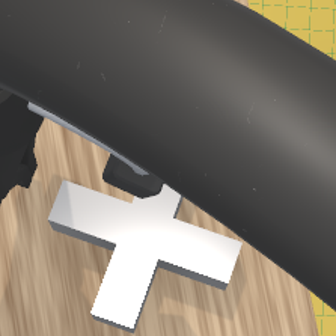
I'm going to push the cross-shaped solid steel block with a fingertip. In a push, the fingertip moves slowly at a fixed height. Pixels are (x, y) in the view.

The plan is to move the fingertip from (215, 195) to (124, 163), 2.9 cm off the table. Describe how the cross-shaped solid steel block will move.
It slides, and turns counterclockwise by about 35° (seen from above).
